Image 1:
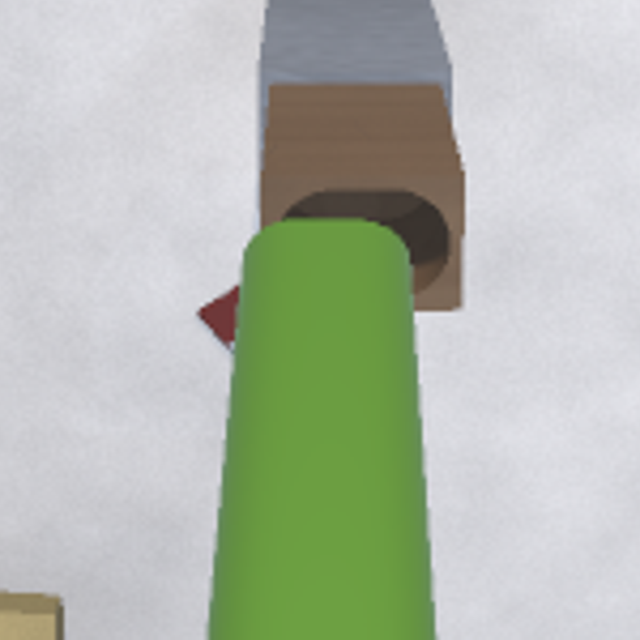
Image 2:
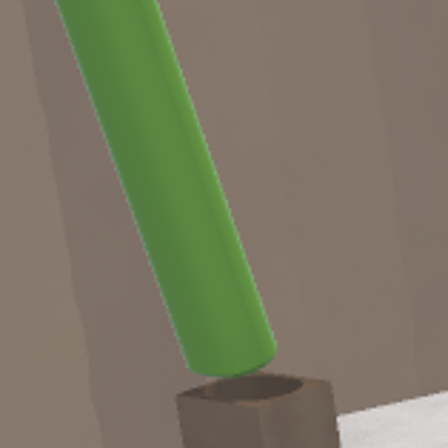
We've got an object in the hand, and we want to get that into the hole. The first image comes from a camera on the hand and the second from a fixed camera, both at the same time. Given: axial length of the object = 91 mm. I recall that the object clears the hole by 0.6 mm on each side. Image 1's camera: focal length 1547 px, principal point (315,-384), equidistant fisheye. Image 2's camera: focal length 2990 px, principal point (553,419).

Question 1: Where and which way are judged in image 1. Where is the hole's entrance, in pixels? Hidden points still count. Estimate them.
(362,245)

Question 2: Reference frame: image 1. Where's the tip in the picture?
(326,259)

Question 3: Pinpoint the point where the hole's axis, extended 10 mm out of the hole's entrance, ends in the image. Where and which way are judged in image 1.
(365,287)

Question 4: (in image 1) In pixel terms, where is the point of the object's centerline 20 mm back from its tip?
(324,390)

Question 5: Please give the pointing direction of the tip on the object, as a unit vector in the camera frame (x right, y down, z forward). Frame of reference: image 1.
[0.01, -0.20, 0.98]

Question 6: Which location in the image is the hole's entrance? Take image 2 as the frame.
(252,388)

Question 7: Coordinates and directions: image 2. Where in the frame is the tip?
(234,363)

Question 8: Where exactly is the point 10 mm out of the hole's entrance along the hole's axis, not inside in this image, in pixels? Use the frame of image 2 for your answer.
(242,325)

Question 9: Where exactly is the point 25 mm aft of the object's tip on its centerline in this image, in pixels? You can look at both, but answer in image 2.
(182,217)

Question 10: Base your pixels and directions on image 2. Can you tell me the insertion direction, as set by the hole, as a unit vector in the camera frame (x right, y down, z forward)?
[0.13, 0.96, 0.27]

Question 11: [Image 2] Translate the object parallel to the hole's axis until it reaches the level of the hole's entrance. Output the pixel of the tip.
(238,385)

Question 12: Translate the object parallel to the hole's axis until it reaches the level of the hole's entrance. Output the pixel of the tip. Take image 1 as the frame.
(326,245)

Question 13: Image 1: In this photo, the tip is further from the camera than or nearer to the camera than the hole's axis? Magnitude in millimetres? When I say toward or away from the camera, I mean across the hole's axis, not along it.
0.2 mm nearer

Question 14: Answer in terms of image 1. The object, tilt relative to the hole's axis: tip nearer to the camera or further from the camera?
Nearer

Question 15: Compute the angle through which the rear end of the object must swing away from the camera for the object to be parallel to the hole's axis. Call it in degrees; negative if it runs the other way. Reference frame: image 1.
-12
